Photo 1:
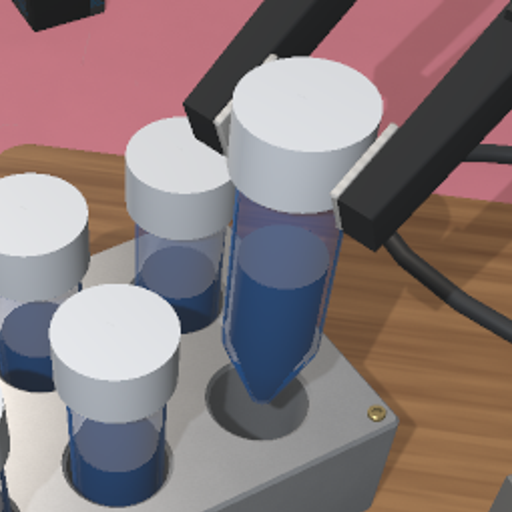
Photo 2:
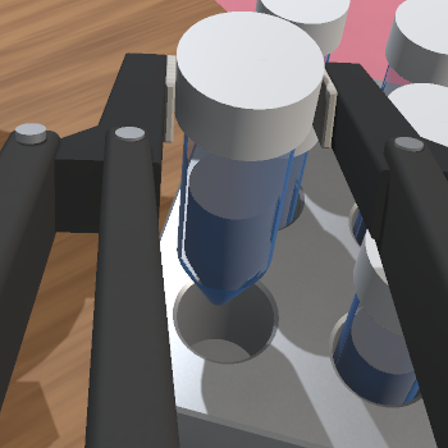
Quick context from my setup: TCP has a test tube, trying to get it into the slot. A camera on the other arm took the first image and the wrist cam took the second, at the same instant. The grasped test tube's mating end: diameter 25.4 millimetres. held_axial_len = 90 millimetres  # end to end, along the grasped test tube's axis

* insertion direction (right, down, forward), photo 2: [-0.10, 0.73, 0.68]
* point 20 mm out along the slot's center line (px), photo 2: (232, 274)
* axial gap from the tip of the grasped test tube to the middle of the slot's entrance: 5.4 mm
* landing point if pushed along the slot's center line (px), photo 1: (259, 408)
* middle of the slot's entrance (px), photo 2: (226, 313)
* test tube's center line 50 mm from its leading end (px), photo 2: (233, 182)
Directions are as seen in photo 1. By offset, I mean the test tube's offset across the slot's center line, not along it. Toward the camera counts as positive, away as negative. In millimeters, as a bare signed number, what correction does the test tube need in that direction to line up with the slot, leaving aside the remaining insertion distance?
-3.6
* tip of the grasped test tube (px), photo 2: (218, 295)
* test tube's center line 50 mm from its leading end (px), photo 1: (283, 255)
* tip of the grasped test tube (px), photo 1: (261, 395)
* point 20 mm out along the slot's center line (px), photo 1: (266, 348)
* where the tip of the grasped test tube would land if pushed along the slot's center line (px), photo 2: (217, 305)
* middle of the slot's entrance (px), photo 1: (259, 398)
